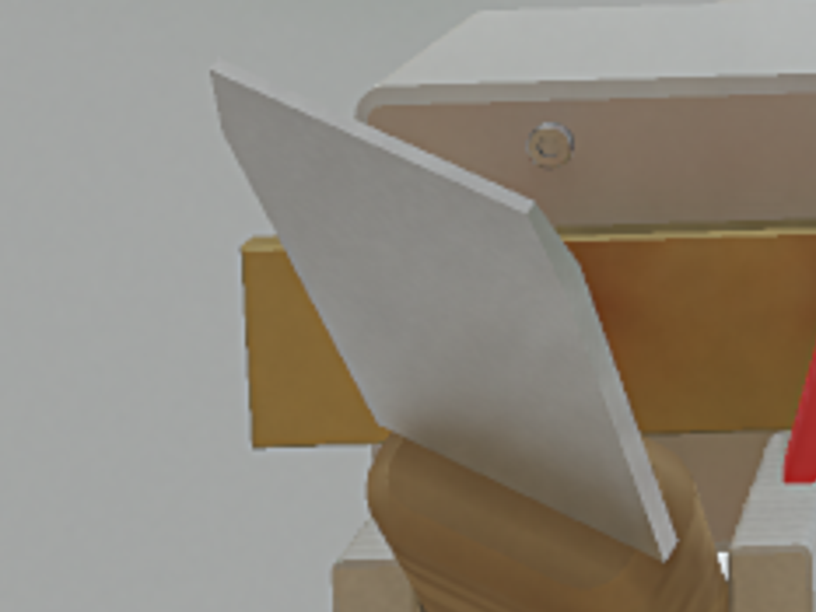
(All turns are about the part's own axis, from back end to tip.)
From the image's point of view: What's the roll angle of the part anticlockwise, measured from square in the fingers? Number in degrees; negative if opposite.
-28
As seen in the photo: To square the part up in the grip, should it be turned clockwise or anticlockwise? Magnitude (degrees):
Anticlockwise, 28°
